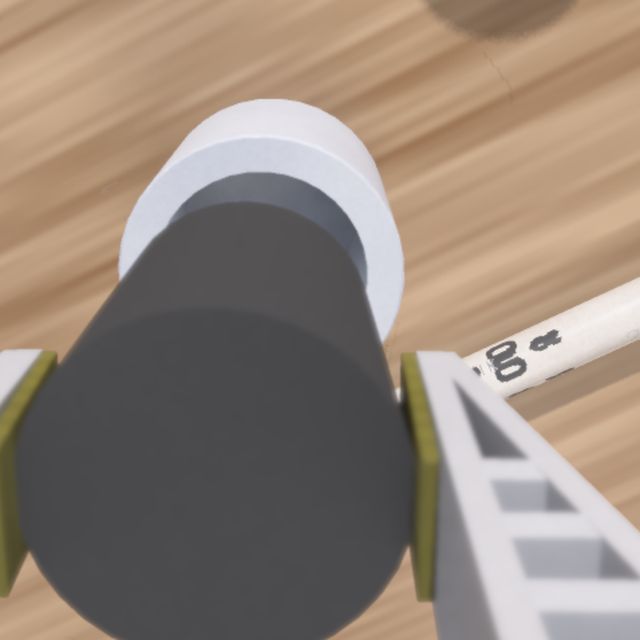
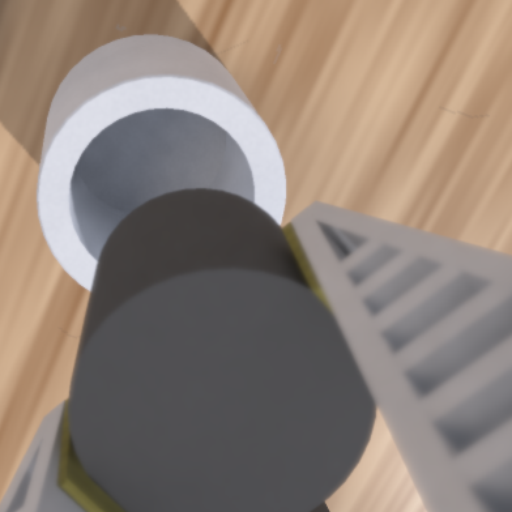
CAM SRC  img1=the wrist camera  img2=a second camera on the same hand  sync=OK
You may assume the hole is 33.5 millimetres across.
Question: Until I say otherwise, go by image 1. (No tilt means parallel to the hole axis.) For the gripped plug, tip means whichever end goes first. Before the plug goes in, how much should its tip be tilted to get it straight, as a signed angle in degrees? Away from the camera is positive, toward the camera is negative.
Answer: +3°

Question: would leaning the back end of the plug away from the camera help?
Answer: no

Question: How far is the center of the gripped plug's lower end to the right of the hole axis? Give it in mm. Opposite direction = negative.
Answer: -1.0

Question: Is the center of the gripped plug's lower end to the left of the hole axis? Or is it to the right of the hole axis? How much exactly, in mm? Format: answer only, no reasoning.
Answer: Left, 1.0 mm

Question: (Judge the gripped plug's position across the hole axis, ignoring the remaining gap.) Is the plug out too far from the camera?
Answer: No
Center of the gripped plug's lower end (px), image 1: (245, 320)
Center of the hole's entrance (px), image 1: (260, 275)
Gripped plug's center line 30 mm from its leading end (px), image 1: (221, 454)
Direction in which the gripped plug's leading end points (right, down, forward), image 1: [0.02, -0.24, 0.97]
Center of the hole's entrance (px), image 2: (161, 199)
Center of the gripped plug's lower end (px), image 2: (196, 286)
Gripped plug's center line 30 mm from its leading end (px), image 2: (216, 384)
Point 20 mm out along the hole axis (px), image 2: (171, 242)
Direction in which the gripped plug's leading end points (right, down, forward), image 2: [0.00, -0.36, 0.93]
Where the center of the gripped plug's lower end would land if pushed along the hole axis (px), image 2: (178, 215)
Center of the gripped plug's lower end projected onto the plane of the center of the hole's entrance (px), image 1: (259, 249)
